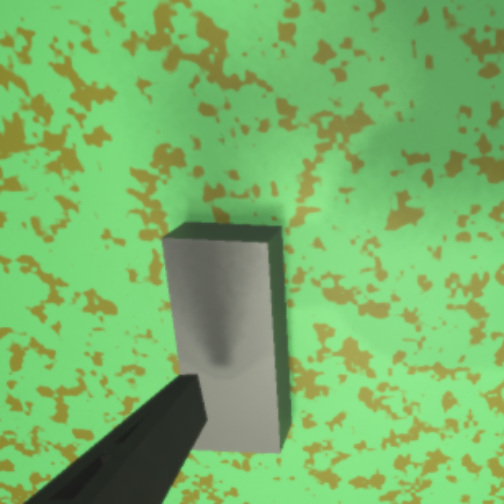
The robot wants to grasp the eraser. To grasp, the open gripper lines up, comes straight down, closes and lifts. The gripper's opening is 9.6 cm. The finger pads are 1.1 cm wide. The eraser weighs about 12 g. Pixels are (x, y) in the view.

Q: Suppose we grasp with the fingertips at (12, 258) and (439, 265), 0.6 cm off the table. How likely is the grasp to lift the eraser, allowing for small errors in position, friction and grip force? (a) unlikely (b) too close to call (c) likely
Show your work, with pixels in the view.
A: Way in: clear.
The fingers overlap it by 0.6 cm from their tips.
Width at the pads: 2.2 cm
Once gripped, the pads press on it head-on.
Weight: about 12 g
Center of mass: (234, 342), 2.0 cm horizontally from the middle of where it's gripped
The pads can hold that.
Answer: c
